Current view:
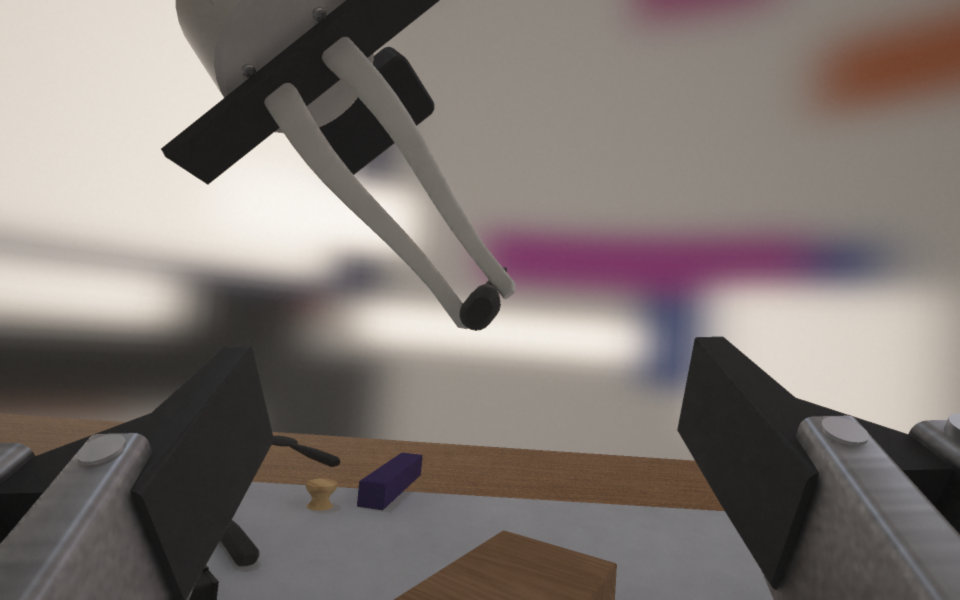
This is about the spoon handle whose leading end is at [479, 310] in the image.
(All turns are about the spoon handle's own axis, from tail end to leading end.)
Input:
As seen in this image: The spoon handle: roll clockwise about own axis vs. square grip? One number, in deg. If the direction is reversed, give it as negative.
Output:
-14
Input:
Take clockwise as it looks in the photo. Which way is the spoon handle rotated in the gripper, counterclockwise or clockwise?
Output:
Counterclockwise
